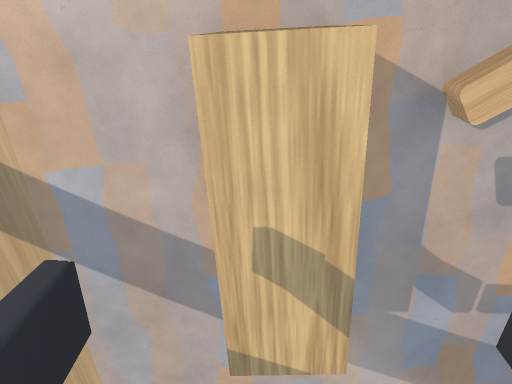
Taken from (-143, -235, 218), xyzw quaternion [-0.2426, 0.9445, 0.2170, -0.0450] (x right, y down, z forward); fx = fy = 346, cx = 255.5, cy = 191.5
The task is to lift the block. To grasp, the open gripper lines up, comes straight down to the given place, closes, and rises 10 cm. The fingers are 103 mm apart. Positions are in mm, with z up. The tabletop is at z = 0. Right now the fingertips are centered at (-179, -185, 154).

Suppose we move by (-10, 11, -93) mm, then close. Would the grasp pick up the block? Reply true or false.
true
